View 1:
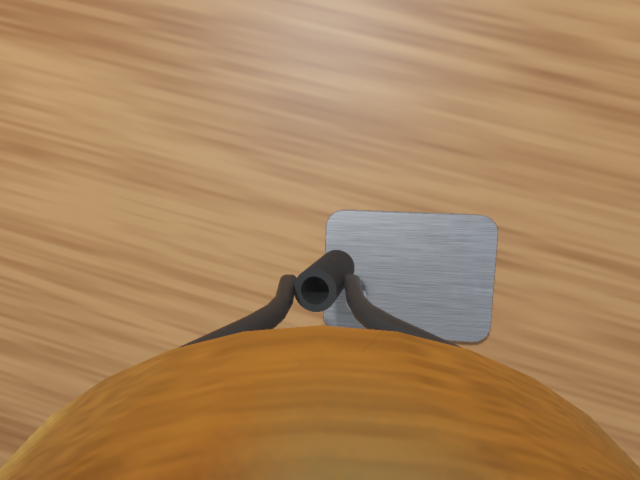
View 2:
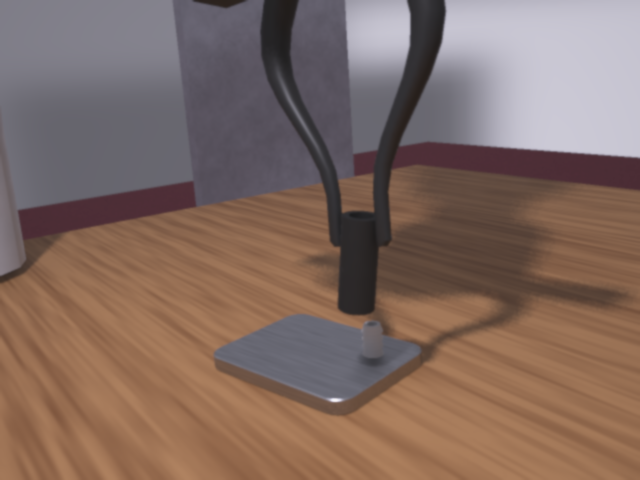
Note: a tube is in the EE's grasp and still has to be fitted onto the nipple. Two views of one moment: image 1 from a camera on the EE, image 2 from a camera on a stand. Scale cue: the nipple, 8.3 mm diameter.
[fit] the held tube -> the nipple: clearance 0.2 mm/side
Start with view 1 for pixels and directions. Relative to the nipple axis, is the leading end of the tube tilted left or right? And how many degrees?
right, 6 degrees
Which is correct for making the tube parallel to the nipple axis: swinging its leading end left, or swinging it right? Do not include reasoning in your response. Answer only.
left
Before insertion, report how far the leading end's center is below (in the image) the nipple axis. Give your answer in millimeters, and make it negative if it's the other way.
-17.6
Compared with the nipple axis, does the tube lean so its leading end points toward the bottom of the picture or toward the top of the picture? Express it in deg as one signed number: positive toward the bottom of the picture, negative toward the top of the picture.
-2
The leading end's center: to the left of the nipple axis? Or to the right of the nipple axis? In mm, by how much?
left, 6.4 mm
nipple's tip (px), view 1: (355, 304)
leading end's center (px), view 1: (337, 267)
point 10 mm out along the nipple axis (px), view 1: (354, 310)
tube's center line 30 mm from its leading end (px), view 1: (318, 287)
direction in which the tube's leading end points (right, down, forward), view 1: [0.23, -0.15, 0.96]
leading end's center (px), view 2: (356, 308)
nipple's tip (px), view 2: (371, 323)
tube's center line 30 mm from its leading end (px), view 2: (360, 227)
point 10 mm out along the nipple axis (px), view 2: (370, 299)
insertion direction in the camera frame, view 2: [0.07, 0.96, 0.26]
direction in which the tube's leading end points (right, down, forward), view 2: [-0.04, 0.95, 0.29]
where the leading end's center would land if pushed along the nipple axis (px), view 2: (357, 343)
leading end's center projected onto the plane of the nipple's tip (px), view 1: (340, 261)
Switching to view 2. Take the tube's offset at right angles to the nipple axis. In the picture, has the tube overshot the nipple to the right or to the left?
It has overshot to the left.
